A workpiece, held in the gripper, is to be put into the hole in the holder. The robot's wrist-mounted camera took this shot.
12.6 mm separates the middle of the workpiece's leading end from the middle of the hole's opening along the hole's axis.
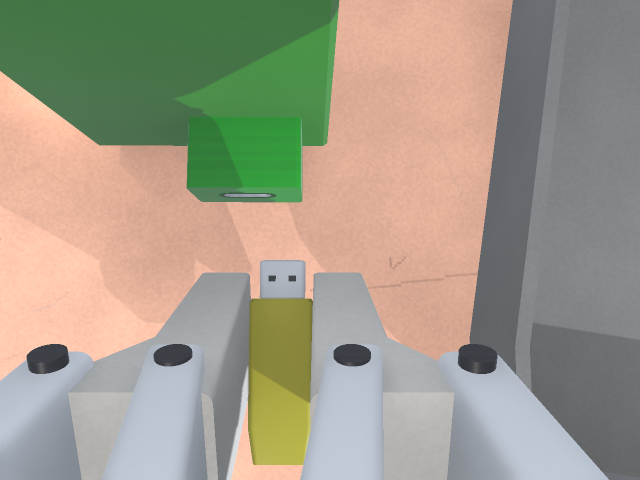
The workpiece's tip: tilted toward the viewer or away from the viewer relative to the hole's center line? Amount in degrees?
0 deg
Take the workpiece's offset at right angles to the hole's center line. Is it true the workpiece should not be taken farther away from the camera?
No
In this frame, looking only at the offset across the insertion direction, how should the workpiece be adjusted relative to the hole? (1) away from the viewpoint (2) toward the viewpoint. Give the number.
1
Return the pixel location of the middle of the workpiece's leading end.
[282, 260]
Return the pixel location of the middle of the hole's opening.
[247, 195]
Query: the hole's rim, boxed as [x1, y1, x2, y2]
[223, 193, 271, 197]
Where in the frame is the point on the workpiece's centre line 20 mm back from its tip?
[281, 371]
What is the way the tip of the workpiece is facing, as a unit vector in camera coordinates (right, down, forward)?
[0.00, -0.99, 0.11]
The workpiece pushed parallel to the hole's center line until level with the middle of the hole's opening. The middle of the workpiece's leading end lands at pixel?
[283, 193]
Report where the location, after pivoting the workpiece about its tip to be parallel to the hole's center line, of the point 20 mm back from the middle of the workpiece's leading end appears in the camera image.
[281, 371]
